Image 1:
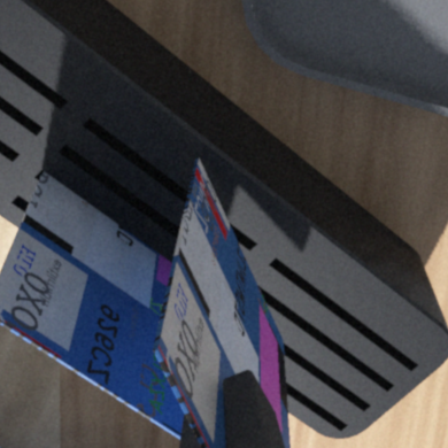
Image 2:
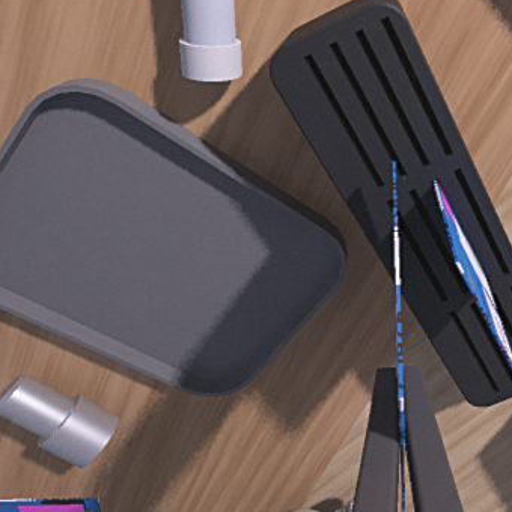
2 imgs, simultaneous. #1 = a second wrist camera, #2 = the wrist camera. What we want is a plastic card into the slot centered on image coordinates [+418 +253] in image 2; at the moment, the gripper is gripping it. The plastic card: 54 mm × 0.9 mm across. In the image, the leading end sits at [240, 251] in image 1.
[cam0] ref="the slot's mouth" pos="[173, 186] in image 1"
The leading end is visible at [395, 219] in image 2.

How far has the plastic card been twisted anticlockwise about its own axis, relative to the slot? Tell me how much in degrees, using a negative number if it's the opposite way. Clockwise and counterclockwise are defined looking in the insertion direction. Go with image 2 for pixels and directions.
-24

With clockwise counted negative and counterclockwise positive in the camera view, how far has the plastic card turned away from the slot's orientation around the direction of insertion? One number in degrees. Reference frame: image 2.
-24°

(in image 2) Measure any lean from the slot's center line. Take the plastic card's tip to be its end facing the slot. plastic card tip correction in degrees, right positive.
-3

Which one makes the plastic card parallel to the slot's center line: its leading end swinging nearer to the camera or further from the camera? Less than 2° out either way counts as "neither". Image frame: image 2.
further

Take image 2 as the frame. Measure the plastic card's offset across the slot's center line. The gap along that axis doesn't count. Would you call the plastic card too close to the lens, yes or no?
Yes

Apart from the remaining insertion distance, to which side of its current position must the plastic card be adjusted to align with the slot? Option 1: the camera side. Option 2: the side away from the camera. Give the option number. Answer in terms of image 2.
2

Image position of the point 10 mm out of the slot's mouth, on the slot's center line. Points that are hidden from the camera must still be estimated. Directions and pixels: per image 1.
[170, 208]

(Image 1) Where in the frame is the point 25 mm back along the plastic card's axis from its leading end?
[238, 299]

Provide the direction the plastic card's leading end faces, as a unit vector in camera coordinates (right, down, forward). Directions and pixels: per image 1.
[-0.02, -0.17, 0.99]

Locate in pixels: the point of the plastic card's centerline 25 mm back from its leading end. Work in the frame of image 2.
[396, 269]

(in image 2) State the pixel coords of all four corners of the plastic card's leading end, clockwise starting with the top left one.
[392, 164], [395, 164], [397, 267], [395, 267]

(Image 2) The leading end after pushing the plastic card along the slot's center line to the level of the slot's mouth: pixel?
[394, 210]

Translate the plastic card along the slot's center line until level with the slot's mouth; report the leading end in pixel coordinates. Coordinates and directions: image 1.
[239, 236]

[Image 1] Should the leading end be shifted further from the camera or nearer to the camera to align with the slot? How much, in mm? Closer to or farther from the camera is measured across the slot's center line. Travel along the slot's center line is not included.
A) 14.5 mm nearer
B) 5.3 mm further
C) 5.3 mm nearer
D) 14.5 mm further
A

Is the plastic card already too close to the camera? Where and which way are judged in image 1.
No
